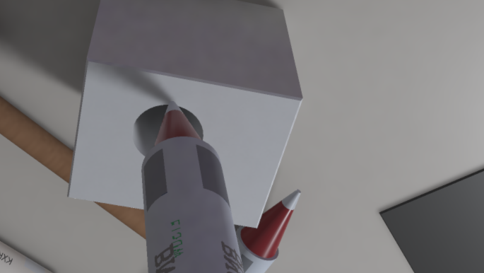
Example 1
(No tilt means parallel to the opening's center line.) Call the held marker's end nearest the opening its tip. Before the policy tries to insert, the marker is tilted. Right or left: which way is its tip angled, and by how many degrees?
Left, 5.6 degrees
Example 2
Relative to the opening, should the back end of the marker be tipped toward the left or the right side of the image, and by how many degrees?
Toward the left side, 5.6 degrees
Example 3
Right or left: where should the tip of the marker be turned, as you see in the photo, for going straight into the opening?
right
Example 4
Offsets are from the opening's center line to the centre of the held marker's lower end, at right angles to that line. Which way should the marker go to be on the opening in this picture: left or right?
left
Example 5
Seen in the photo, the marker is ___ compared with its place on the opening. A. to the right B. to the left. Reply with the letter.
A
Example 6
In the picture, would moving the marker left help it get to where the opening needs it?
Yes
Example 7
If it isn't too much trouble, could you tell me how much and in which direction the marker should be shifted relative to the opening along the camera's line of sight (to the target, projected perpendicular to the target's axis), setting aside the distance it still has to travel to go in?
8.9 mm away from the camera
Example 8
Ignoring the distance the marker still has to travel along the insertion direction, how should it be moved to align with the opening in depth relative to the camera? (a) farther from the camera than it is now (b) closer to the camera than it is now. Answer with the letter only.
a
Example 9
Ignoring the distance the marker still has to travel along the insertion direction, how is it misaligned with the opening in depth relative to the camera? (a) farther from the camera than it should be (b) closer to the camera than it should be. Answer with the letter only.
b
